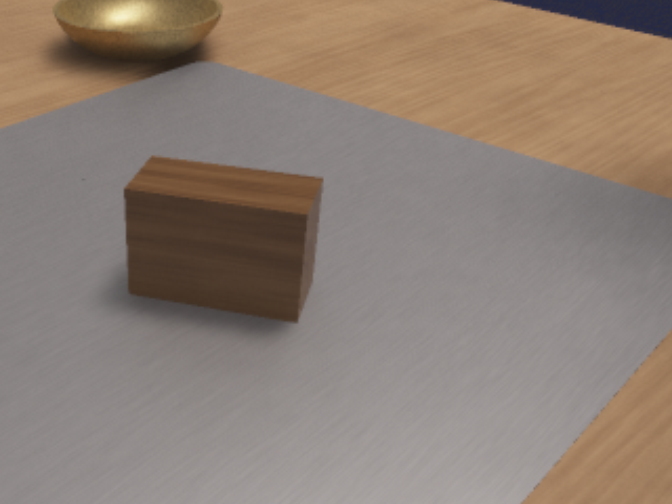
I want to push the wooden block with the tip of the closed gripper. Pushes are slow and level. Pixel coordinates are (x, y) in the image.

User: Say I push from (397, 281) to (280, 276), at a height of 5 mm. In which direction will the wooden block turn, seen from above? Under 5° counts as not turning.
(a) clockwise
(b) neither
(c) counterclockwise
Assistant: b

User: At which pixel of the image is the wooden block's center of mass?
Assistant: (223, 237)

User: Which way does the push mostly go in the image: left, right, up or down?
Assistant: left
